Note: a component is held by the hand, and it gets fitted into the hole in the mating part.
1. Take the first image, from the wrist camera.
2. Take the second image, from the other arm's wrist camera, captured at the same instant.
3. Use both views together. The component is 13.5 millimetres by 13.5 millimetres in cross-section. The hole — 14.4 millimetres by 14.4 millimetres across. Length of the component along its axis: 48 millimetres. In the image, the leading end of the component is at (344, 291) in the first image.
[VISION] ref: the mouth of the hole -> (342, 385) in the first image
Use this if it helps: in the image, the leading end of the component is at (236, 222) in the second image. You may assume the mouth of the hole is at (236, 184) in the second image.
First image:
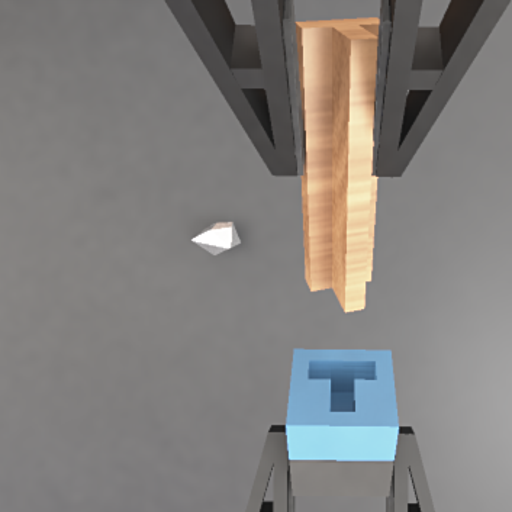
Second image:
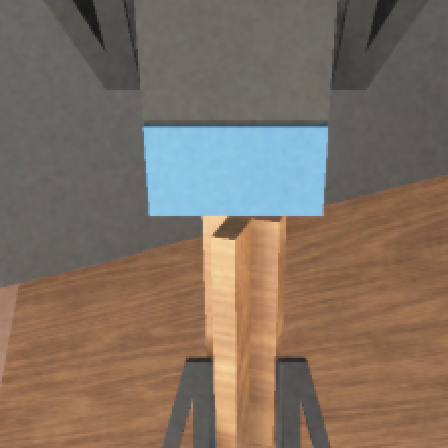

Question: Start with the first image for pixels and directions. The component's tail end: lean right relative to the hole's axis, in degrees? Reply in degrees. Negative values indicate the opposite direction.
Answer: -0.1
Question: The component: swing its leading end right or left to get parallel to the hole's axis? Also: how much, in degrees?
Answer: left, 0.1 degrees
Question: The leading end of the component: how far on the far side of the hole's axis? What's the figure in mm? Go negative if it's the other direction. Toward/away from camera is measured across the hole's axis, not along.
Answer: +15.6
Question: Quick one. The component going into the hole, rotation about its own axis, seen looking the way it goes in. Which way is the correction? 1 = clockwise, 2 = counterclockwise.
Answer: 1
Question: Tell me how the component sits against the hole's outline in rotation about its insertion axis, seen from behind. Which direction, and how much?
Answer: Counterclockwise, 17.8 degrees
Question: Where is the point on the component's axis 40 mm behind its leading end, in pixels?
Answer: (348, 87)
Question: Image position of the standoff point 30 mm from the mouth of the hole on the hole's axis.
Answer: (345, 260)
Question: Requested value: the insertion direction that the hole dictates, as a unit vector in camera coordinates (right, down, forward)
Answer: [-0.01, 0.74, 0.68]
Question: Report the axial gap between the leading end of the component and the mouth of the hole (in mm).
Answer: 12.3 mm
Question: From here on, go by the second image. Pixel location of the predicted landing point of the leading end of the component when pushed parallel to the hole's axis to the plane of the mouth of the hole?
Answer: (235, 148)
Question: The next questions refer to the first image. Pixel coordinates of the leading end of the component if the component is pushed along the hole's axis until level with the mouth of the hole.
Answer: (343, 335)
